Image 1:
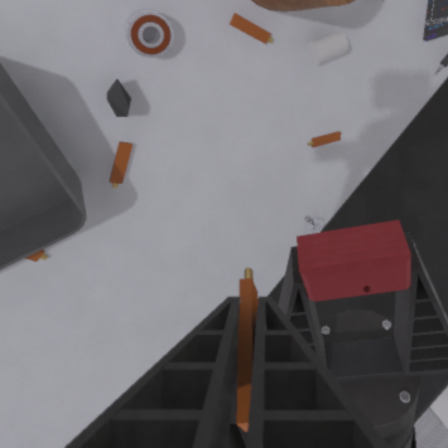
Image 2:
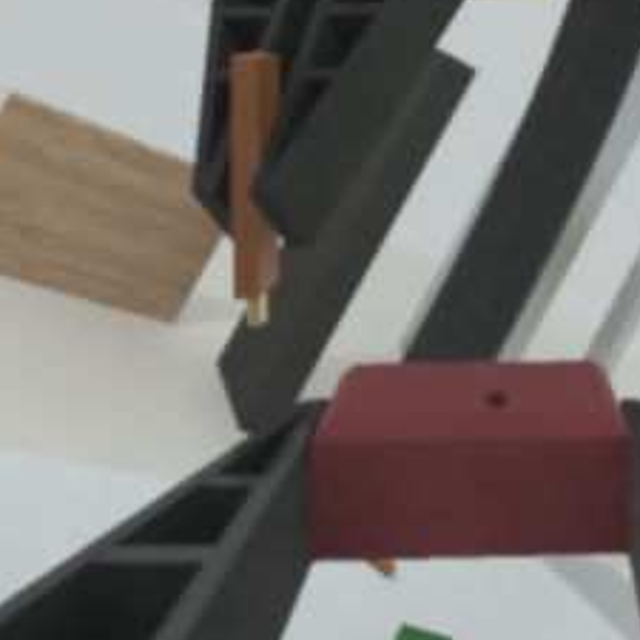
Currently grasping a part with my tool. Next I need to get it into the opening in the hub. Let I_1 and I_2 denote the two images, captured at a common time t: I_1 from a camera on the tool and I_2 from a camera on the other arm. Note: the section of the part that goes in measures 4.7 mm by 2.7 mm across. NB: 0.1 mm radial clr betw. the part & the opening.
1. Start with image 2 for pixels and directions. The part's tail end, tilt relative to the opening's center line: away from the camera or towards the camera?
Towards
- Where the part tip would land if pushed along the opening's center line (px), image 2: (257, 334)
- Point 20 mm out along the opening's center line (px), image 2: (497, 236)
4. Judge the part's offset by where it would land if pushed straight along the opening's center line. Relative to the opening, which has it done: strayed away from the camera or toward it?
away
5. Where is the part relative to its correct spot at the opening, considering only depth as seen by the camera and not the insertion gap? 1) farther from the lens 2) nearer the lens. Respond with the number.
1
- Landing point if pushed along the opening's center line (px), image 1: (249, 265)
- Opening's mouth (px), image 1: (367, 289)
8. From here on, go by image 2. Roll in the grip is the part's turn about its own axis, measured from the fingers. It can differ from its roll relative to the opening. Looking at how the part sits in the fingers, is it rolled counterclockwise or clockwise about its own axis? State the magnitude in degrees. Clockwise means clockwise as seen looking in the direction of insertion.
Can't tell exactly from this view: probably between 17° clockwise and 23° counterclockwise. A closer look or another angle would help.
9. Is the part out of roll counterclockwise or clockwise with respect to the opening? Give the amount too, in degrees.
Can't tell exactly from this view: probably between 31° clockwise and 9° counterclockwise. A closer look or another angle would help.
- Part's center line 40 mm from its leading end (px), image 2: (256, 56)
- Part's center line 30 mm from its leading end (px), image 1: (249, 378)
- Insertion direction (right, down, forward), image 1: [-0.02, -0.65, 0.76]
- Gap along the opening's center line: 2.1 mm
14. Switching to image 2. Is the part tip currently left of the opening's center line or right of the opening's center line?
Left
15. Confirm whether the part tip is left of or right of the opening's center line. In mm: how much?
Left, 32.0 mm
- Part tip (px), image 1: (248, 270)
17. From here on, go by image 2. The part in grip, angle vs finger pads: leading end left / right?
Left
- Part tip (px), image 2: (257, 320)
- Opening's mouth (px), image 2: (497, 399)
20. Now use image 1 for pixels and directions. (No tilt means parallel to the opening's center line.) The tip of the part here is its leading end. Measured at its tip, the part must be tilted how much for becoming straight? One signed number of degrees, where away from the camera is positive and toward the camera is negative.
+3°
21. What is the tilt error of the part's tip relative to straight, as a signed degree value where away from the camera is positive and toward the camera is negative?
-3°
